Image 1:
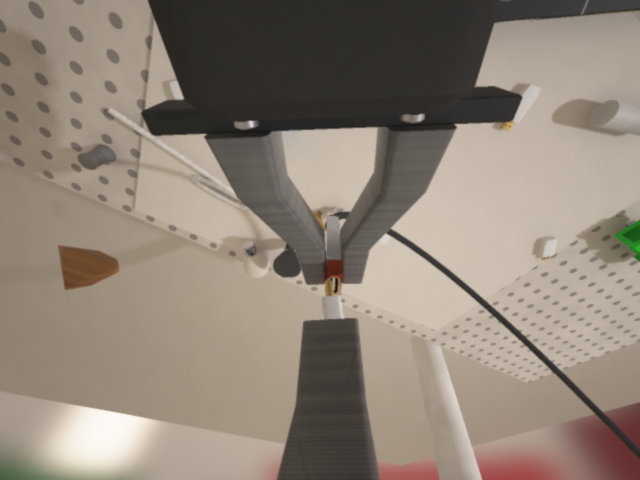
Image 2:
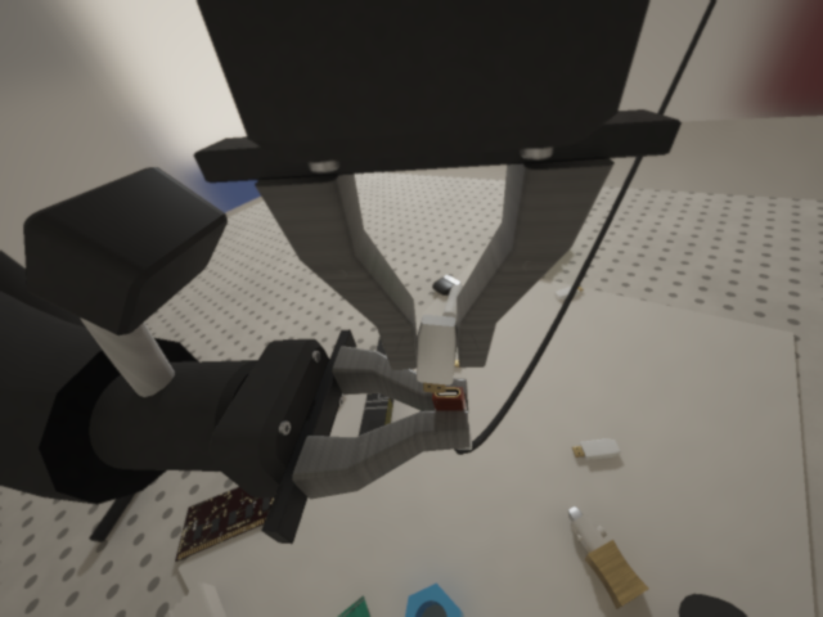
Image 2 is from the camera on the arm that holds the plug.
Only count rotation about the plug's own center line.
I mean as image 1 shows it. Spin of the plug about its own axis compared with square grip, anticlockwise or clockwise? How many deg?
6° clockwise
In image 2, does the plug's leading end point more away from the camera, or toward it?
Away
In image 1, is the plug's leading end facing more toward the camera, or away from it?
Away
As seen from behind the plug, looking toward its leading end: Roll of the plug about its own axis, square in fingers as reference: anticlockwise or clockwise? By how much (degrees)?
6° clockwise
